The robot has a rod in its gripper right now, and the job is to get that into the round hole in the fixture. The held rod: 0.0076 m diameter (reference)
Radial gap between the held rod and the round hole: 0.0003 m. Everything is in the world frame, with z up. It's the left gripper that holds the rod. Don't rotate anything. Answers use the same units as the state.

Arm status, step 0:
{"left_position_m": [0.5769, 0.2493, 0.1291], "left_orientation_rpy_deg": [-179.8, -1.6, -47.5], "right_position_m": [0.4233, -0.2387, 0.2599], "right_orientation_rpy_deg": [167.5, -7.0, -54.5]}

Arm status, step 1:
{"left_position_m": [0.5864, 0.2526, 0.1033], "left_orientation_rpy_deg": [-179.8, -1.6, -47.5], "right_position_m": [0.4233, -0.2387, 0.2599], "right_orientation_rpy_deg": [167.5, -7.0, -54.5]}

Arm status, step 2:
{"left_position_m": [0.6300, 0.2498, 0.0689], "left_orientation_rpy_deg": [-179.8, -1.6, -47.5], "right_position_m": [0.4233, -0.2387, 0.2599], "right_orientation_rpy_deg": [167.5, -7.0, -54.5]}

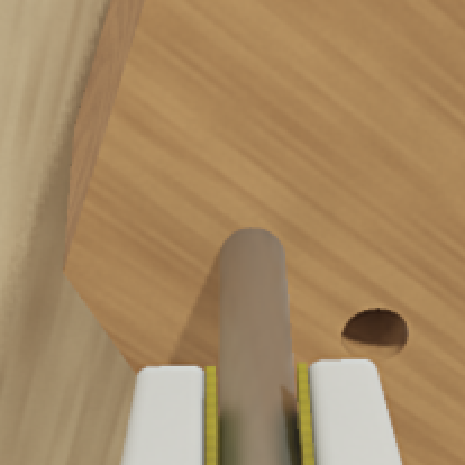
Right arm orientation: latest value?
[167.5, -7.0, -54.5]
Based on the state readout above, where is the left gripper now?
[0.6300, 0.2498, 0.0689]
